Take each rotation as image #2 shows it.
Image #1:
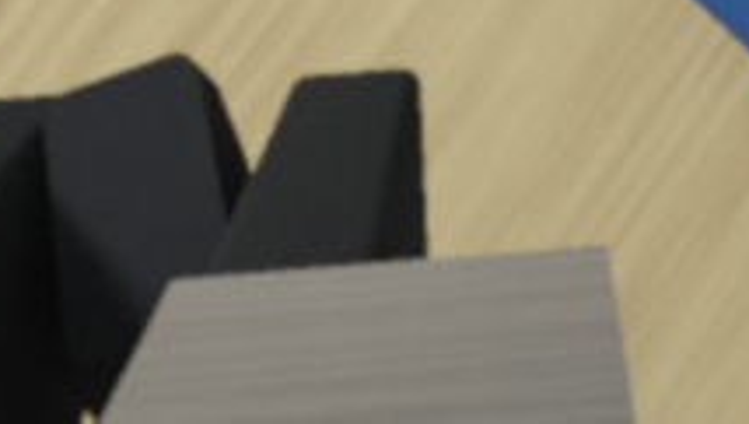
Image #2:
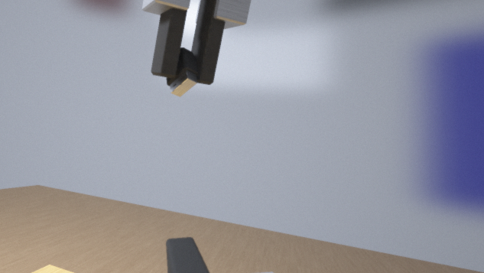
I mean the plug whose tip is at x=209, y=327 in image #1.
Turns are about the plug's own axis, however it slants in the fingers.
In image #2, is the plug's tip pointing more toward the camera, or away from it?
Toward
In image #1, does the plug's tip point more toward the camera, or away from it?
Away
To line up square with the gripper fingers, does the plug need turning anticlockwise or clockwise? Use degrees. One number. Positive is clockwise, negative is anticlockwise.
-18
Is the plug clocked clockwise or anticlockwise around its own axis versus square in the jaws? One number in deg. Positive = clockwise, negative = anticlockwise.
+18
